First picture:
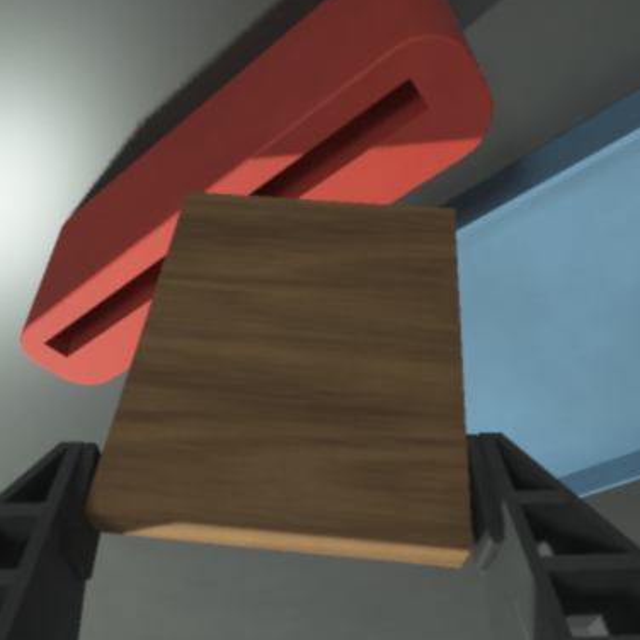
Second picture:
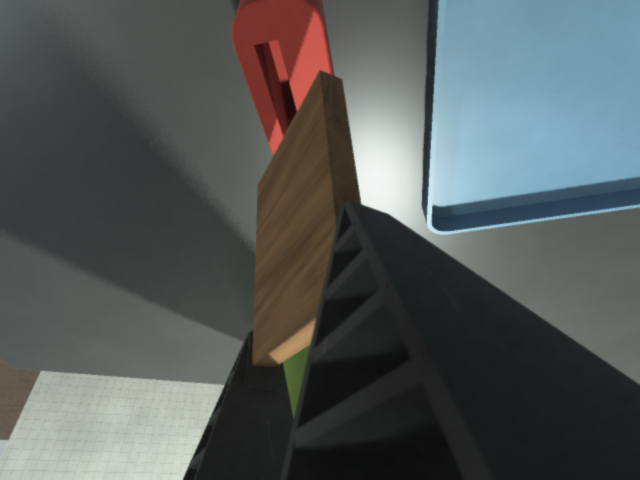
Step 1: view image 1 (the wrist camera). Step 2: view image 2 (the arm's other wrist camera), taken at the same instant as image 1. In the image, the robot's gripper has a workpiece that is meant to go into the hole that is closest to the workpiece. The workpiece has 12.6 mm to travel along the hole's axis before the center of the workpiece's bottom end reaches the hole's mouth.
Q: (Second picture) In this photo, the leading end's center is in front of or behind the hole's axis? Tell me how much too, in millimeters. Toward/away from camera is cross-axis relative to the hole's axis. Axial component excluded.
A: In front, 0.5 mm

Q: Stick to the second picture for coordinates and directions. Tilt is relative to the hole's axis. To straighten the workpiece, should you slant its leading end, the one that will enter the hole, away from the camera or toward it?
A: away

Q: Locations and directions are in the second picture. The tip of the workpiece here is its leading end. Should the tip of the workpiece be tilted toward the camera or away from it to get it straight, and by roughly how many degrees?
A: Away from the camera, 9°

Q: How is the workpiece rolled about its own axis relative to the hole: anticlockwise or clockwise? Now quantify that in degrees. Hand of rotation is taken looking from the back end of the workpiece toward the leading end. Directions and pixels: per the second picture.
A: Clockwise, 38 degrees

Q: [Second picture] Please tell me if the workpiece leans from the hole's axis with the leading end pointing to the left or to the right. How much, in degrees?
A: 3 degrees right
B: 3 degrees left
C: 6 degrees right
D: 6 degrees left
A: B

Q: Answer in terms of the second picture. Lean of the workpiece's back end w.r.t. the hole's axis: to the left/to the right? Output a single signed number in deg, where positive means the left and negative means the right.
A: -3

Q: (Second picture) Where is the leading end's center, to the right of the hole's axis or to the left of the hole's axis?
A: Right
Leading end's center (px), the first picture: (318, 213)
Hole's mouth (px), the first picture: (310, 170)
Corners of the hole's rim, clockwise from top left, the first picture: (208, 223), (409, 77), (429, 108), (230, 244)
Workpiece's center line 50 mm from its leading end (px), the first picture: (288, 443)
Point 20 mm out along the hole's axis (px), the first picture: (314, 230)
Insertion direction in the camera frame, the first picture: [-0.03, -0.76, 0.65]
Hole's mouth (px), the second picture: (288, 119)
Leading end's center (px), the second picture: (293, 139)
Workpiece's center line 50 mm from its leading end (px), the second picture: (299, 281)
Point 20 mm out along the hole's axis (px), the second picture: (286, 154)
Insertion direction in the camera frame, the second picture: [-0.03, -0.76, 0.65]
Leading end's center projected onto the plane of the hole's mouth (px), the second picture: (294, 117)
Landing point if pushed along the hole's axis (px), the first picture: (316, 177)

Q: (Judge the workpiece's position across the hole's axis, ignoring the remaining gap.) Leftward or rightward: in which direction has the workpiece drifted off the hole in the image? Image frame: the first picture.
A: Rightward

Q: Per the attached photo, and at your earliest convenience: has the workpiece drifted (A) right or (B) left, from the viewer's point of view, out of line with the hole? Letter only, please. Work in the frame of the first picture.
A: A
